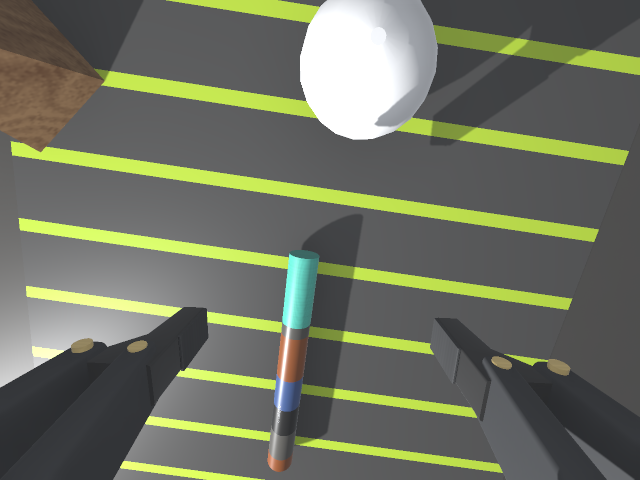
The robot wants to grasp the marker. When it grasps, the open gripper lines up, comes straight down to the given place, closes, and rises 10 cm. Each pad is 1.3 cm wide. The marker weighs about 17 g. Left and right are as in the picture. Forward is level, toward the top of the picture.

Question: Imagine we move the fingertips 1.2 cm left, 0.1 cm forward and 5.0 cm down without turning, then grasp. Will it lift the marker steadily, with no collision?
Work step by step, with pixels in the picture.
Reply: Open fingertips: (222, 274) and (375, 280)
Their height above the table: 0.6 cm
Way in: clear.
The fingers overlap it by 1.0 cm from their tips.
Width at the pads: 1.6 cm
Once gripped, the pads press on it head-on.
Weight: about 17 g
Center of mass: (291, 365), 5.6 cm horizontally from the middle of where it's gripped
The pads can hold that.
Answer: Yes

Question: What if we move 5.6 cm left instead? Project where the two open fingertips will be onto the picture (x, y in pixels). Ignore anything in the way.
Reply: (62, 321) and (283, 331)

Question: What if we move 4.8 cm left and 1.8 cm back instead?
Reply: (93, 363) and (306, 372)

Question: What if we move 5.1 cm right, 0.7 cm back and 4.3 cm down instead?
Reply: (336, 293) and (495, 300)

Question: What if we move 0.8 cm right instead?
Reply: (229, 323) and (453, 333)

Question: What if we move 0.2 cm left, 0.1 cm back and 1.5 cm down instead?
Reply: (217, 307) and (412, 316)

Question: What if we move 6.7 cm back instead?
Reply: (222, 462) and (417, 472)
